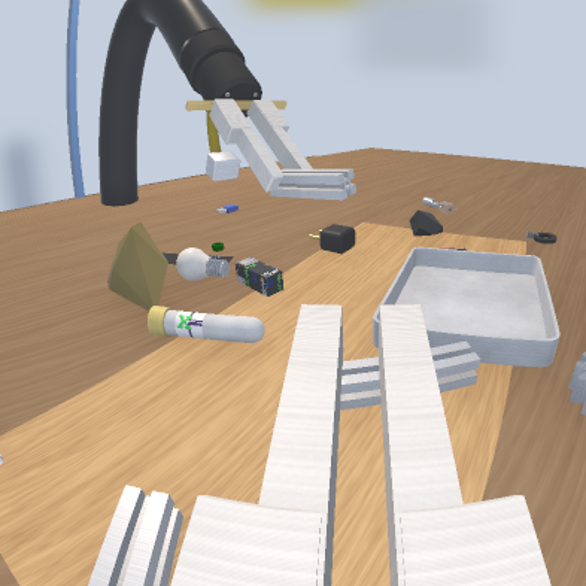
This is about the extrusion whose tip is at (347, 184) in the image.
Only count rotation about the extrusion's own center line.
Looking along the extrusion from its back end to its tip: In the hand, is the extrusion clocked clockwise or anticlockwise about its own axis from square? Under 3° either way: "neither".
Clockwise
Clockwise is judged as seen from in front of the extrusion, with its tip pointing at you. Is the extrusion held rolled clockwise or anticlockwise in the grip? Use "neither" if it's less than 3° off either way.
Anticlockwise
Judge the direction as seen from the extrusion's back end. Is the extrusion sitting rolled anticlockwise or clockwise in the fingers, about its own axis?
Clockwise
